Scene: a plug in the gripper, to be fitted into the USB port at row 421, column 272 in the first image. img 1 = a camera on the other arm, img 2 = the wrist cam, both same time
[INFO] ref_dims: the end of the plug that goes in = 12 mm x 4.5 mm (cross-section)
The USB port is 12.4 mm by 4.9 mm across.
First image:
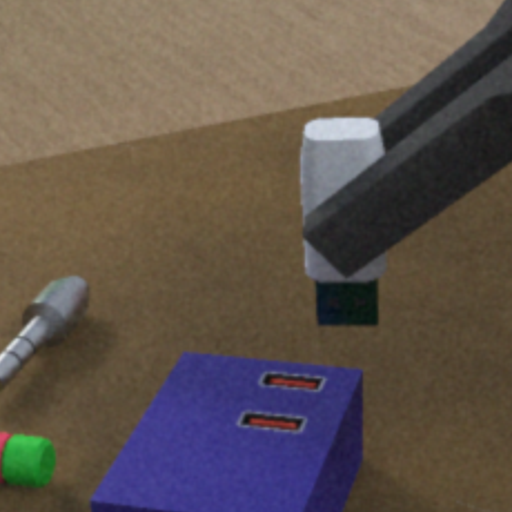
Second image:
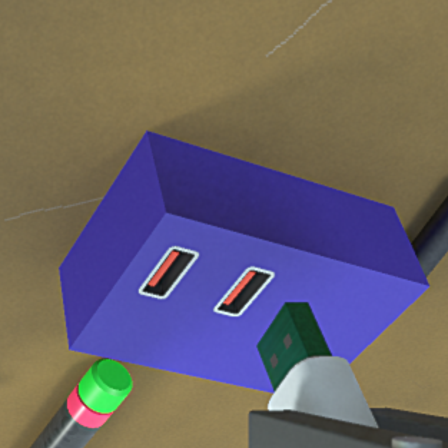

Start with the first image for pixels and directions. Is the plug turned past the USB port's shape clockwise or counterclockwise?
counterclockwise

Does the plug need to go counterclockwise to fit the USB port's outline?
No

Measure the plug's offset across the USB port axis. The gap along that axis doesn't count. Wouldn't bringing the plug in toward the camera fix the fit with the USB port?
Yes

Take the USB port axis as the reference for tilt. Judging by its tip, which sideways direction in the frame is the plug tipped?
Right

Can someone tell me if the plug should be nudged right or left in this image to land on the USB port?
It should be nudged left.

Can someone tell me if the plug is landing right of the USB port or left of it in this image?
It's landing right of it.

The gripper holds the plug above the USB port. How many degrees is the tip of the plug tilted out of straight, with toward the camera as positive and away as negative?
-6°
